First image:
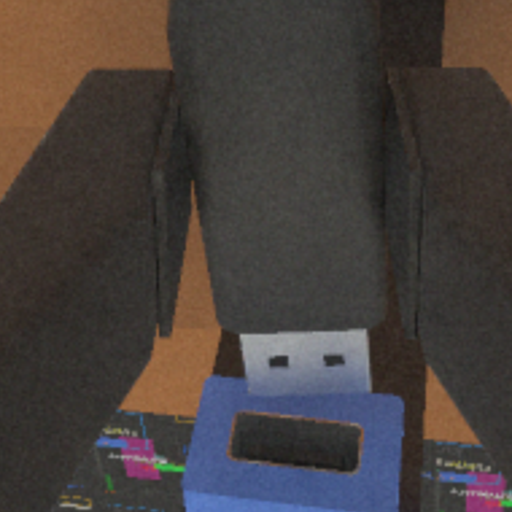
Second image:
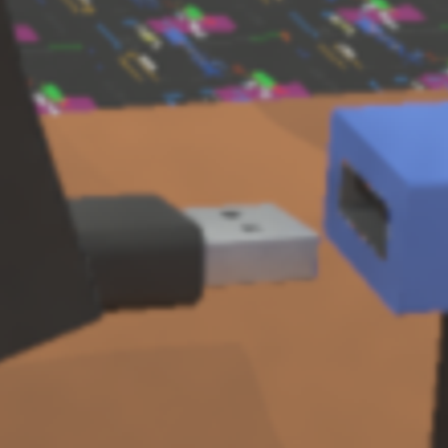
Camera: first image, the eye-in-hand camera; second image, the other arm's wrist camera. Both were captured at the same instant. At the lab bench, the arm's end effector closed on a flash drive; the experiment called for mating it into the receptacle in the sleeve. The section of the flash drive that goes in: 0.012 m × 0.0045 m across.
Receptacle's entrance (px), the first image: (295, 442)
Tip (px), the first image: (309, 376)
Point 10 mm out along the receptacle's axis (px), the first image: (293, 381)
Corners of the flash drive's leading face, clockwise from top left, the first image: (249, 359), (368, 355), (371, 393), (248, 398)
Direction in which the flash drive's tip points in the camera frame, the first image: [0.10, 0.78, 0.62]
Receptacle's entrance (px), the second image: (363, 208)
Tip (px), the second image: (295, 241)
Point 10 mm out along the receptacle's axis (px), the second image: (266, 215)
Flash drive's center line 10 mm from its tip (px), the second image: (198, 247)
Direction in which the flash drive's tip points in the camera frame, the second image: [0.92, 0.02, 0.38]
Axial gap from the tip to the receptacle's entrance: 6.4 mm
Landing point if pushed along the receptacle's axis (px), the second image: (357, 236)
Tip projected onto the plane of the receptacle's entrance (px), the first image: (310, 414)
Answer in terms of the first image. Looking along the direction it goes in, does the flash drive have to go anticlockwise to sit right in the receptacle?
No
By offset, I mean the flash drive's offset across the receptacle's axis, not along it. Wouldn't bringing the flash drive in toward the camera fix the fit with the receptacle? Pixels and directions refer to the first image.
Yes
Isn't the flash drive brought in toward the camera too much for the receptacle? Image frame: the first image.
No
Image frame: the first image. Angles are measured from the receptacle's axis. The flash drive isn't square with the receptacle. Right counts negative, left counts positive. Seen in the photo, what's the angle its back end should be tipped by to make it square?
-2.6°
